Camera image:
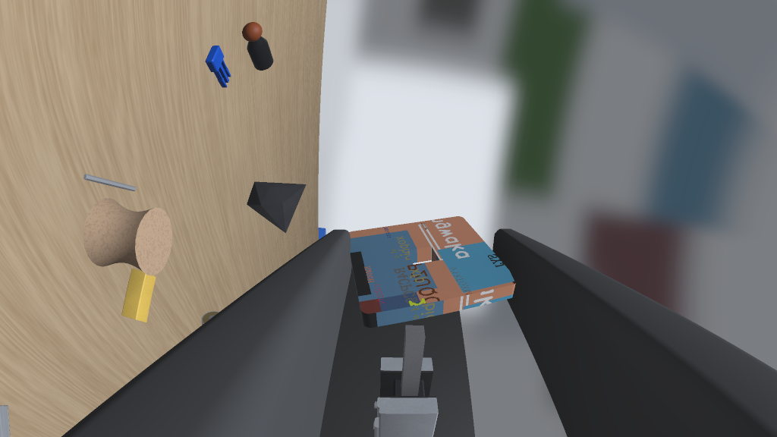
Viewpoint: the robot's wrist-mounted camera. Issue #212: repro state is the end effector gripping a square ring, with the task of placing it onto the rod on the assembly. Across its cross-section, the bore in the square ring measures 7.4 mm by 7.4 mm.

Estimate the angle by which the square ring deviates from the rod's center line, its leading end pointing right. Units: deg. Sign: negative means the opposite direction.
3.9
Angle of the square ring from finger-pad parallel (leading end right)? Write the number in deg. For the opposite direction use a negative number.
2.8
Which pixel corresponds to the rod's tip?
(415, 331)
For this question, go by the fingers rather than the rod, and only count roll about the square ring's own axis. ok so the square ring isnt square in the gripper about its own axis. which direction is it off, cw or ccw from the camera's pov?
ccw
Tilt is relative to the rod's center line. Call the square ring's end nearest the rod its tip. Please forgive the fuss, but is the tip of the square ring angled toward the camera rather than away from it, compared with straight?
No
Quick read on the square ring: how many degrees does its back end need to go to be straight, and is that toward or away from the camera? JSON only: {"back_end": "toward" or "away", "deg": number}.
{"back_end": "away", "deg": 6.2}
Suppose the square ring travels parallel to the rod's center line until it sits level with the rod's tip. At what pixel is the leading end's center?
(415, 353)
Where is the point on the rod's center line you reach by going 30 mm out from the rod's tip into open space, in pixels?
(421, 259)
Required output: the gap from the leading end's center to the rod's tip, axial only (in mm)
33.1 mm
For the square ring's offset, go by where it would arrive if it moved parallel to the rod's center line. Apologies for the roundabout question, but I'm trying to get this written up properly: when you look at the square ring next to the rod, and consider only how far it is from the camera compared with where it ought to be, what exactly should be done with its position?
Move it farther from the camera
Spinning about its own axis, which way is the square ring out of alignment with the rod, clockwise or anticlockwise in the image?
It's out anticlockwise.
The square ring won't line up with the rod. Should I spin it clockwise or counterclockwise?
Spin it 11.6° clockwise.
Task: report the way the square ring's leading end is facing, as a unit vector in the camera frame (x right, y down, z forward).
[0.06, 0.89, 0.45]
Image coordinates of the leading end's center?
(422, 269)
